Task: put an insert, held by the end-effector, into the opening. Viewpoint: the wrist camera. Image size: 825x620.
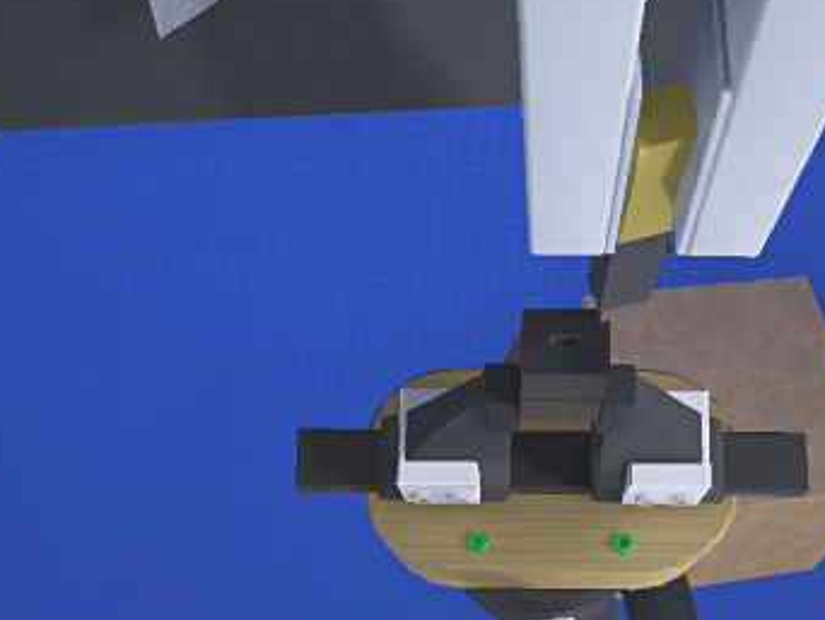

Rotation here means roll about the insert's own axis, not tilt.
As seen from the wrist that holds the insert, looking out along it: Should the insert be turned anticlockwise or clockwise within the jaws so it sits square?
clockwise

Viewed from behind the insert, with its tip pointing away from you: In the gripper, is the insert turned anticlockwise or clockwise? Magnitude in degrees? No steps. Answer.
anticlockwise, 16°

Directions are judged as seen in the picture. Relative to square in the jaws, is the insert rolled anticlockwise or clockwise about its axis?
anticlockwise
